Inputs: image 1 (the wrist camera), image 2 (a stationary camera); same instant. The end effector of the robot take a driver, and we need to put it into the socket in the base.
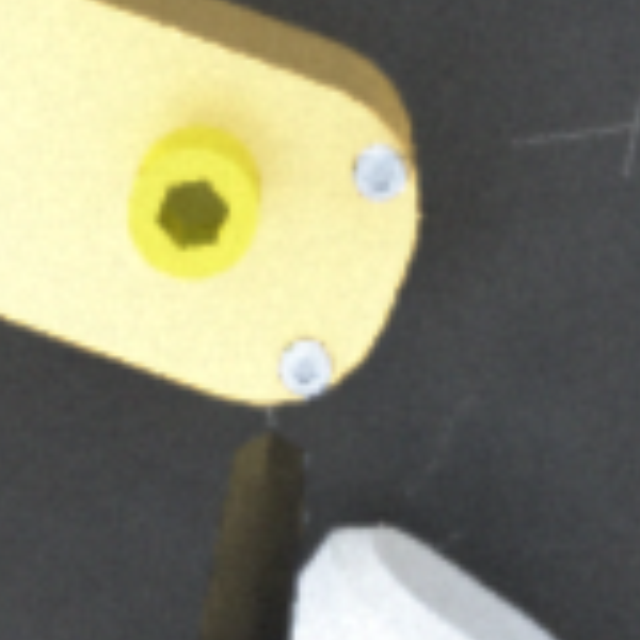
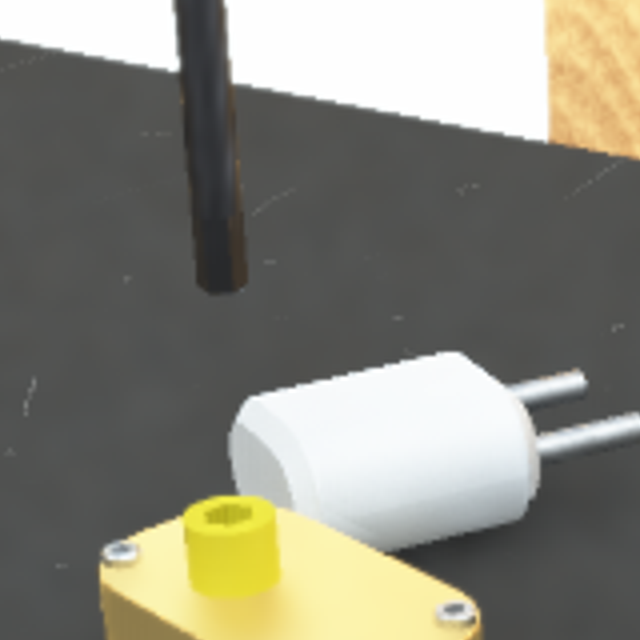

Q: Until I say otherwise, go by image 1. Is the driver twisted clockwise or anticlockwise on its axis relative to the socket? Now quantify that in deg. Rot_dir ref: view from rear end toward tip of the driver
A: 20° anticlockwise

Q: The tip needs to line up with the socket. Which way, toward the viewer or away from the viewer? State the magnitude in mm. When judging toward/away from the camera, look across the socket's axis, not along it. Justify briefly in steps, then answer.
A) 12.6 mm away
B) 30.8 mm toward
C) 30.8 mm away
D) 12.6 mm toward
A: Image 1: tip at (270,469), socket at (192,214)
Image 2: tip at (223,287), socket at (228,514)
Let g be the gap along the axis, d the offset away from image 1's camera, and s the offset to the right in image 1
s ≈ 9.2 mm
In image 1 it looks 17.9 mm out along the axis: 0.27 g + 0.96 d - 0.07 s = 17.9
In image 2 it looks 27.9 mm out along the axis: 0.91 g + 0.29 d + 0.28 s = 27.9
Solving: g = 23.8 mm, d = 12.6 mm
Final answer: D

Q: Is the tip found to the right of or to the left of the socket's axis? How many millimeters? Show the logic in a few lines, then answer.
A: Tip at (270,469), socket at (192,214)
Gap along the axis ≈ 23.6 mm
Pushed straight in, it lands at (277,367)
Its miss has a component of 104.4 px to the right
Scale that way ≈ 11.39 px/mm
Offset = 104.4 / 11.39 = 9.2 mm
Final answer: 9.2 mm right

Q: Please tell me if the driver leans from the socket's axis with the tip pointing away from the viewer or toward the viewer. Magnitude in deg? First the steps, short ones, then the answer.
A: If it were straight, the driver would be seen about 21° from end-on
It's seen about 20° from end-on
Its rear end leans 21 - 20 = 1° toward the viewer, so its tip points away from the viewer
Final answer: 1° away

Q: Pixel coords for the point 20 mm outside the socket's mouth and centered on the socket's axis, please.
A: (178,284)

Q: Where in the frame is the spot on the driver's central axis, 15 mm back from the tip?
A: (259,544)

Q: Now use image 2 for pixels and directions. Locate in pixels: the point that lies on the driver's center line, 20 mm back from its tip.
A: (210,130)

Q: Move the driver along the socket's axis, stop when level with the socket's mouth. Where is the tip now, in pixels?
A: (240,463)

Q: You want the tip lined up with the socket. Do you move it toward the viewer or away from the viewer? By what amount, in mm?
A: 15.4 mm toward

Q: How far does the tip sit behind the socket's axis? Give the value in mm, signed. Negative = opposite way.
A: 15.4
